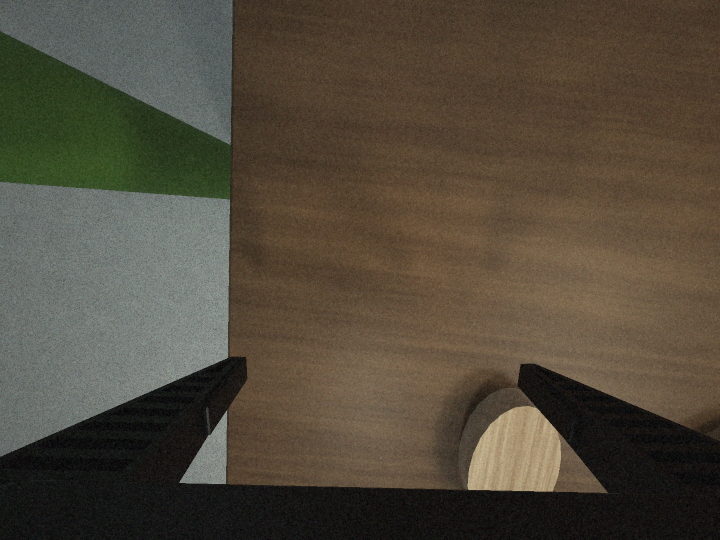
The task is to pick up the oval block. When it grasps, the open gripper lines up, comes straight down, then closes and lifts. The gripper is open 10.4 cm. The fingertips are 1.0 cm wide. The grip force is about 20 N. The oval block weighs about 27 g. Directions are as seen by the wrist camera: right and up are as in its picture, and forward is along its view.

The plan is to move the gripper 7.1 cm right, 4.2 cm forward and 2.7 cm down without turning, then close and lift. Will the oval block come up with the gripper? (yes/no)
no
